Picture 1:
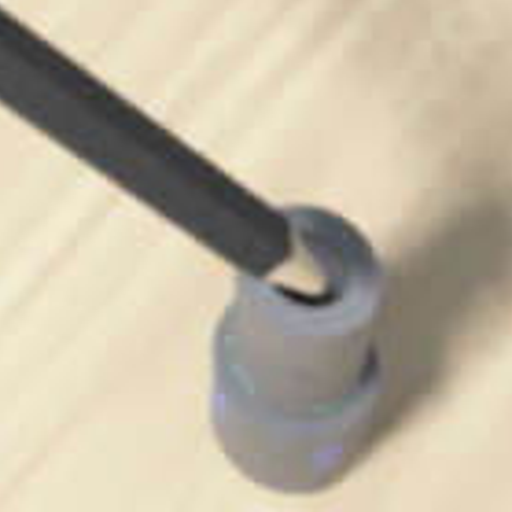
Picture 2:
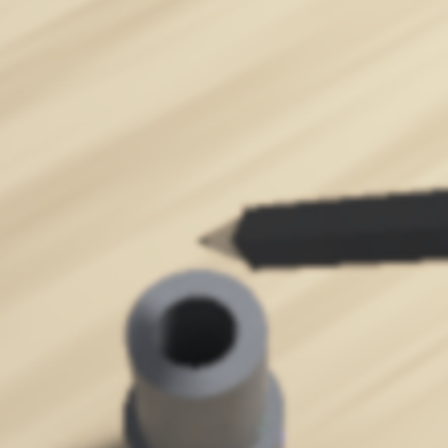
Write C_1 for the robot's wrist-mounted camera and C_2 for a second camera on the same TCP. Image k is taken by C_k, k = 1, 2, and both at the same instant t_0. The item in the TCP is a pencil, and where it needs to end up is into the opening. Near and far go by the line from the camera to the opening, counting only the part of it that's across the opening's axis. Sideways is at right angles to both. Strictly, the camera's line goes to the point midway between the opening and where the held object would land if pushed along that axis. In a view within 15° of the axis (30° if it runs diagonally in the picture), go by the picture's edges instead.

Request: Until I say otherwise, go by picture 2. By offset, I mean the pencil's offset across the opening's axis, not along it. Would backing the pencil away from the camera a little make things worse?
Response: Yes

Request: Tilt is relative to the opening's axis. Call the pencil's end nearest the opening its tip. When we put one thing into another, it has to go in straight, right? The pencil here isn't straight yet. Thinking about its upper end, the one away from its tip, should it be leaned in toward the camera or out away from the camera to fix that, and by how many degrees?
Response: Out away from the camera, 20 degrees.

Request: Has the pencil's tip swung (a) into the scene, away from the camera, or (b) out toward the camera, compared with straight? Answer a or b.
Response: a

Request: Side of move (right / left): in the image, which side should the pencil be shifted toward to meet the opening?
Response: Left

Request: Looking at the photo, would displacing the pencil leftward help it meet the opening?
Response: Yes

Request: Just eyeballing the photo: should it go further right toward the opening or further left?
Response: It should go further left.

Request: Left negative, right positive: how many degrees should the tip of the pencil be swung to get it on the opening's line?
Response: 27°
